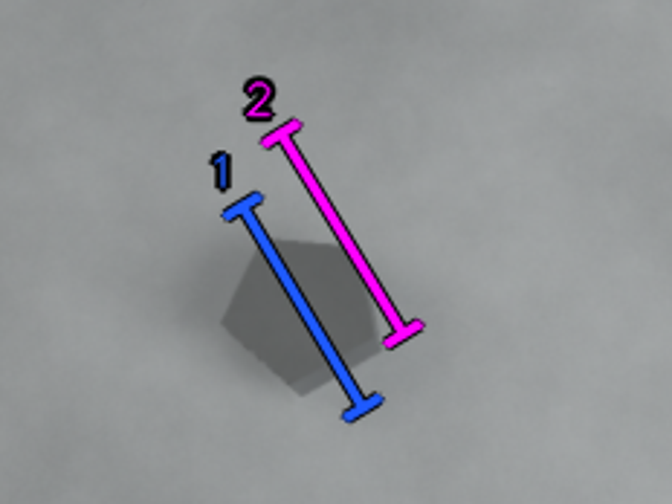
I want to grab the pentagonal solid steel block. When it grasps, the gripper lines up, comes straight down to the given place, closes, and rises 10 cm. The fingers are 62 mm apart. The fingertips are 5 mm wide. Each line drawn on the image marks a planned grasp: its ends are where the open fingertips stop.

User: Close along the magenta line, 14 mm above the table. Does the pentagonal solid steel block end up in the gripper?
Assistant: No.
